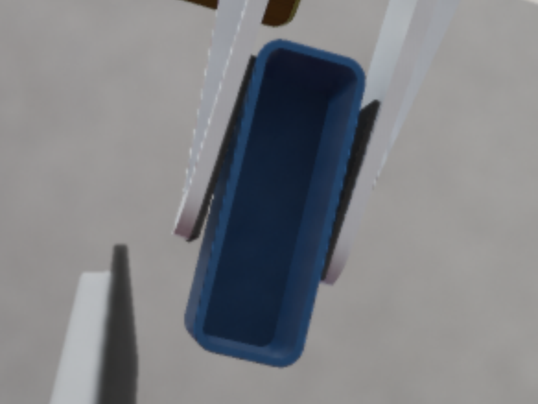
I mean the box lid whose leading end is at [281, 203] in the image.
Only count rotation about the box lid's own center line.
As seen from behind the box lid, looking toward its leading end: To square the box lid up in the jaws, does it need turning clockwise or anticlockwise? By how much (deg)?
anticlockwise, 4 deg

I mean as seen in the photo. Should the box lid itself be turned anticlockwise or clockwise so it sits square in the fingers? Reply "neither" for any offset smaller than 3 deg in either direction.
clockwise

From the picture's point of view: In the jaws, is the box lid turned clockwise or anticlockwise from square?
anticlockwise

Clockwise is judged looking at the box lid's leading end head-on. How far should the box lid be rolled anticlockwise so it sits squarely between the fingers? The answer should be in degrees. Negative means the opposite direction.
-4
